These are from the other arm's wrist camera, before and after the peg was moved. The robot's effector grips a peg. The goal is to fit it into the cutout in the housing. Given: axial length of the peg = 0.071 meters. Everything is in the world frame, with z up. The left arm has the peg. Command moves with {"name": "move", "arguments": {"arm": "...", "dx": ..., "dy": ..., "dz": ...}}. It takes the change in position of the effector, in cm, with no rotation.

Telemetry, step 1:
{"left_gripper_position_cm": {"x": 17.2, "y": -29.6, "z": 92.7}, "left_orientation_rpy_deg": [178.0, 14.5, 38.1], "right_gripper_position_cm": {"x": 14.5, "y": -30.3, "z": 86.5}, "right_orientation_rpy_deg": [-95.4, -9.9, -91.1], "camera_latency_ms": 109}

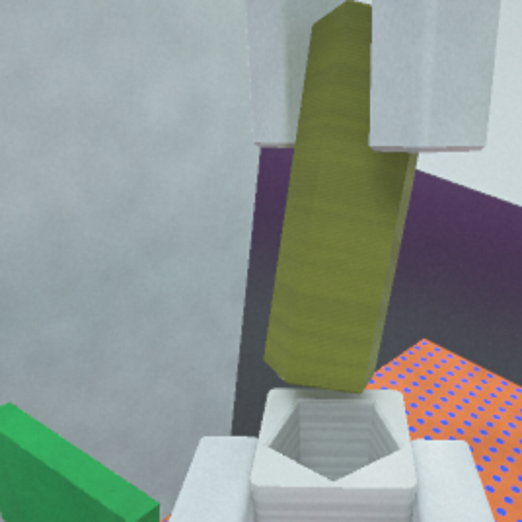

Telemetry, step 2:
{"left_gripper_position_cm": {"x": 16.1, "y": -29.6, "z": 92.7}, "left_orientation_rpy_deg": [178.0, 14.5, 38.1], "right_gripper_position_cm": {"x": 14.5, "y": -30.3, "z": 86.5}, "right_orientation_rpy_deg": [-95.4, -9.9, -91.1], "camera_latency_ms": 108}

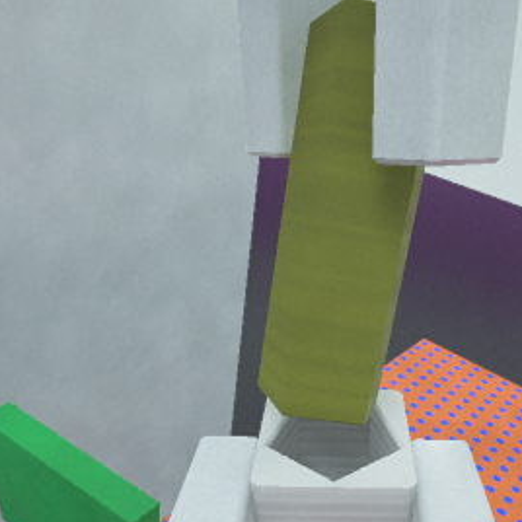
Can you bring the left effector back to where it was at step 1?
{"name": "move", "arguments": {"arm": "left", "dx": 1.1, "dy": 0.0, "dz": 0.0}}
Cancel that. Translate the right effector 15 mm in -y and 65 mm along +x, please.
{"name": "move", "arguments": {"arm": "right", "dx": 6.5, "dy": -1.5, "dz": 0.0}}
